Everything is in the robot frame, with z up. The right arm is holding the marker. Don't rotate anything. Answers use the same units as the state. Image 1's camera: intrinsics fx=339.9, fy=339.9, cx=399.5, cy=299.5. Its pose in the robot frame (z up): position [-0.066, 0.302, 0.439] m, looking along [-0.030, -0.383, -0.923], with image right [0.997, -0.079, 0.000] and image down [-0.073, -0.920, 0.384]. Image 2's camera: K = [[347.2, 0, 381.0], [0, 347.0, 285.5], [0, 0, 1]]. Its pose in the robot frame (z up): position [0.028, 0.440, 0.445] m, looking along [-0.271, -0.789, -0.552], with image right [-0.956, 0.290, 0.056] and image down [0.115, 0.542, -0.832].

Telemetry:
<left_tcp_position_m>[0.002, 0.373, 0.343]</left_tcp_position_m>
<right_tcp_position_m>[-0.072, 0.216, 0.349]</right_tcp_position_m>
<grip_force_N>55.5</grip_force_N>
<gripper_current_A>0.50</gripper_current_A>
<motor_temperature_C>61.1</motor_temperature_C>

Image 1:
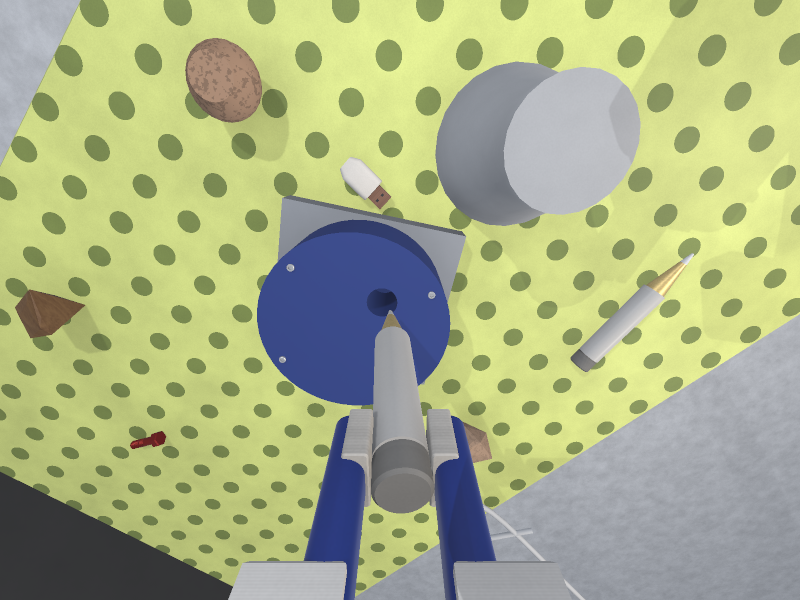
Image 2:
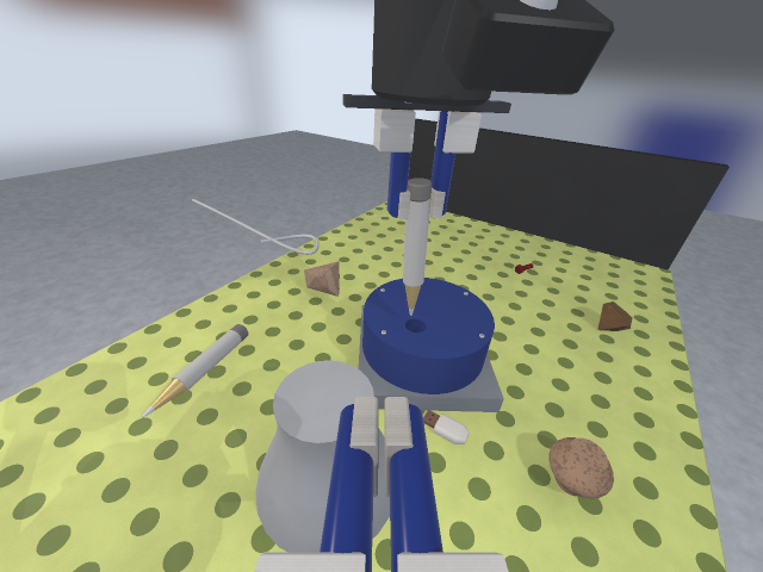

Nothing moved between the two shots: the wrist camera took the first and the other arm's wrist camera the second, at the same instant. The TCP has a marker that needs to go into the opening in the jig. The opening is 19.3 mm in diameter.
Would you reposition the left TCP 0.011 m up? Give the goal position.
[0.002, 0.373, 0.354]
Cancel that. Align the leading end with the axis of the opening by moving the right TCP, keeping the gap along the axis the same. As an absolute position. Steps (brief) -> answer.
Now at [-0.072, 0.216, 0.349]
Move by [-0.006, 0.001, 0.000]
x: -0.072 - 0.006 = -0.078
y: 0.216 + 0.001 = 0.217
z: 0.349 + 0.000 = 0.349
Final answer: [-0.078, 0.217, 0.349]
